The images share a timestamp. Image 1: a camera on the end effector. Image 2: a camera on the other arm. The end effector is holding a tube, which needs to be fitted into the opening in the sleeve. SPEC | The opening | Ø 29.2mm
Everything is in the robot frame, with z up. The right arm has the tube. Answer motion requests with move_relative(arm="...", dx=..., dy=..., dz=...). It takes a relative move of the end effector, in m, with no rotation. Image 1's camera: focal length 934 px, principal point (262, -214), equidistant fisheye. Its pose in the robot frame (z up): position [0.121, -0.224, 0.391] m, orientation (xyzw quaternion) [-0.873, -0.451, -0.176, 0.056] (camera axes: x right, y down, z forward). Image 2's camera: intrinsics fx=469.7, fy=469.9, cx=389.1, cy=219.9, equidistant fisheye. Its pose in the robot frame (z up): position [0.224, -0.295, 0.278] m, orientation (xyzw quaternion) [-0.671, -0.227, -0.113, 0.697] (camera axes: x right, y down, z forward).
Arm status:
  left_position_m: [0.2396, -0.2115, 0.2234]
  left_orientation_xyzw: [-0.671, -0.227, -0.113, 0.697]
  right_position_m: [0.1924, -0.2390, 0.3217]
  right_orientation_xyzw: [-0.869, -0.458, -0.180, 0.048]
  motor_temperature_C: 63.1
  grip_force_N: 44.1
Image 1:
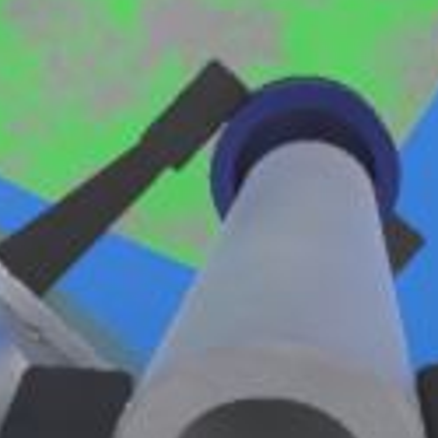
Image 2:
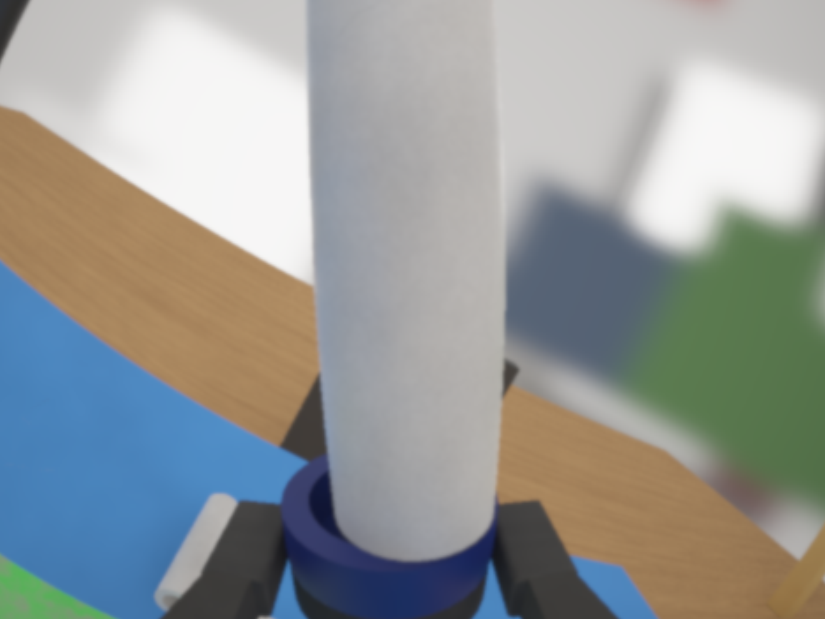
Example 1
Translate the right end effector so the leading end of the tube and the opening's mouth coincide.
move_relative(arm="right", dx=-0.0042, dy=0.0034, dz=-0.0024)
